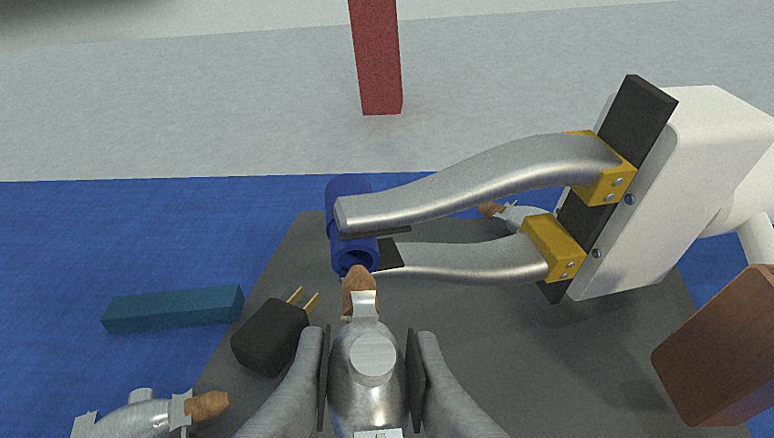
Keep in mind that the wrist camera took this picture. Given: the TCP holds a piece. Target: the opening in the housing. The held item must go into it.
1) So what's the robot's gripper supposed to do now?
Swing the piece's tail end 4 deg towards the camera, pivoting on its tip. Shift the piece 3 mm away from the camera. Then slide it straight in.
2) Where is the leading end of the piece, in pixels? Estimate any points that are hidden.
(357, 269)
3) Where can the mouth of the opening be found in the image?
(355, 262)
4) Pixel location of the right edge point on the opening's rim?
(373, 260)
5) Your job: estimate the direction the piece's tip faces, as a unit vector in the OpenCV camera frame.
[-0.12, -0.72, 0.68]
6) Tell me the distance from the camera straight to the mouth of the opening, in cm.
17.1 cm
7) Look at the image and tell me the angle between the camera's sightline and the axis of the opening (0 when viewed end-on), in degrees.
48 deg
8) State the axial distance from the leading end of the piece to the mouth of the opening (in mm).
6 mm
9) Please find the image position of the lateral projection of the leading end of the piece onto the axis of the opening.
(357, 274)
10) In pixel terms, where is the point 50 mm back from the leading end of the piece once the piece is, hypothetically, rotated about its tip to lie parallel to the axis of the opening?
(371, 400)
